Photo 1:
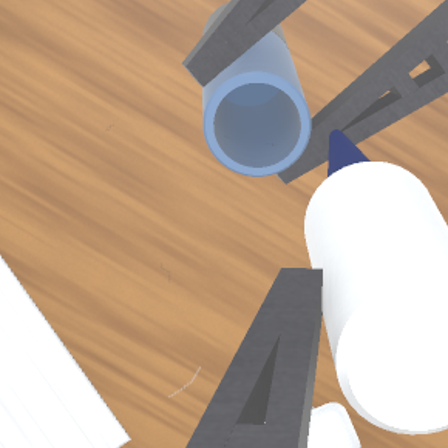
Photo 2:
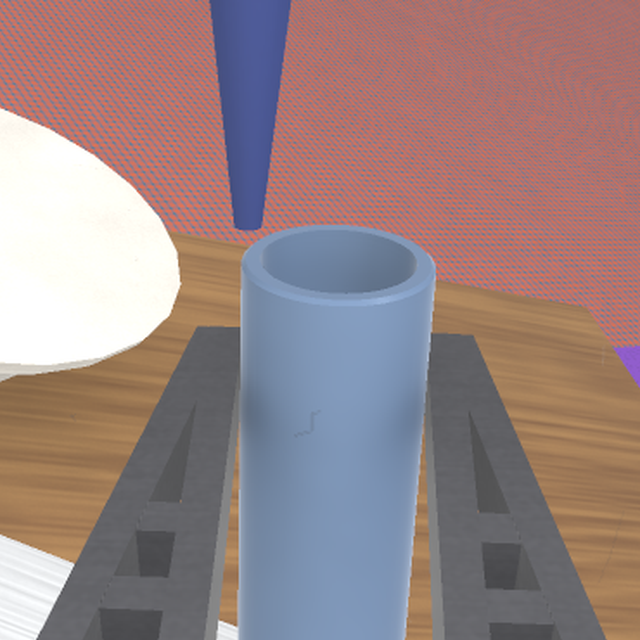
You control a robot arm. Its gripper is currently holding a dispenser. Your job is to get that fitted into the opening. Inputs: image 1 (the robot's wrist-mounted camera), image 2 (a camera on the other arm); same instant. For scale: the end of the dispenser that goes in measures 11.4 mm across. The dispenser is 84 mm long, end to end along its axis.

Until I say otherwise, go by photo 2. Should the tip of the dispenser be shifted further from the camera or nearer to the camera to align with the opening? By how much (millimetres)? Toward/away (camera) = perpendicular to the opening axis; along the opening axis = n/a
further, 9.3 mm

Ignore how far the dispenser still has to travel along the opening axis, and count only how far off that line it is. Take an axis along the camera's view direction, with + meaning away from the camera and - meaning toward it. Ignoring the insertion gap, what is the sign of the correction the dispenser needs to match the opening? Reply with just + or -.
+
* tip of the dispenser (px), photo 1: x=336, y=136
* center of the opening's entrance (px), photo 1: x=257, y=125
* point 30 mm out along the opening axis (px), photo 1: x=266, y=179
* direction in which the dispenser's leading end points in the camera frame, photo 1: [-0.14, -0.39, 0.91]
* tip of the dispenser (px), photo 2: x=248, y=225
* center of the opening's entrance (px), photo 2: x=338, y=260
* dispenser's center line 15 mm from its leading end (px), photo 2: x=249, y=42
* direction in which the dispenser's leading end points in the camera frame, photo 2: [-0.03, 0.87, 0.49]
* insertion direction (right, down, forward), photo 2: [-0.03, 0.87, 0.49]
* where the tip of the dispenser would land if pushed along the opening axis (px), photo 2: x=247, y=301
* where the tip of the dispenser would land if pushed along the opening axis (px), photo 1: x=332, y=125

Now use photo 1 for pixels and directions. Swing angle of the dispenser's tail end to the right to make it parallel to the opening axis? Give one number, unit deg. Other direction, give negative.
0
